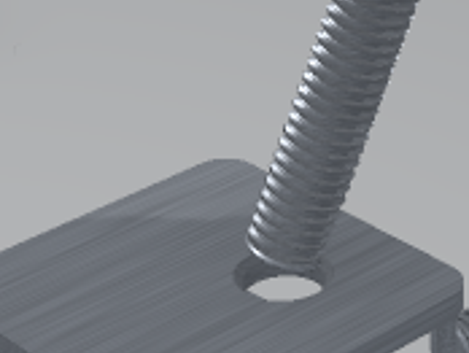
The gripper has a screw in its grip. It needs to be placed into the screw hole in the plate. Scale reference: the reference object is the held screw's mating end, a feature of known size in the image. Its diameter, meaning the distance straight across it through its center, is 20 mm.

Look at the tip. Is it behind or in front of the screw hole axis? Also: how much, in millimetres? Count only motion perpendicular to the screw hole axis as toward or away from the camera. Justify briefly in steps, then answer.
Tip at (281, 252), screw hole at (283, 273)
Gap along the axis ≈ 4.6 mm
Pushed straight in, it lands at (282, 269)
Its miss has a component of 4.6 px away from the viewer
Scale that way ≈ 2.17 px/mm
Offset = 4.6 / 2.17 = 2.1 mm
Answer: Behind, 2.1 mm
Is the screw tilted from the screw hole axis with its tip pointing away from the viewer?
No
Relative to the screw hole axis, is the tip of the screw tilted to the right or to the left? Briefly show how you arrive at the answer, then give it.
Tip at (281, 252)
50 mm back along its center line: (349, 69)
If it were straight, that would be at (274, 64)
The difference has a component of 75.2 px to the right
At about 4.36 px/mm, that's 75.2 / 4.36 = 17.2 mm
Its upper end leans asin(17.2 / 50) = 20° that way, so its tip points to the left
Answer: Left
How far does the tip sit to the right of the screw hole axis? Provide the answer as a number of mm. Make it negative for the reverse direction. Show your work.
Tip at (281, 252), screw hole at (283, 273)
Gap along the axis ≈ 4.6 mm
Pushed straight in, it lands at (282, 269)
Its miss has a component of 1.0 px to the left
Scale that way ≈ 4.18 px/mm
Offset = 1.0 / 4.18 = 0.2 mm
Answer: -0.2
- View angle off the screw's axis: 64 degrees
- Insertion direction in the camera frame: [0.01, 0.89, 0.47]
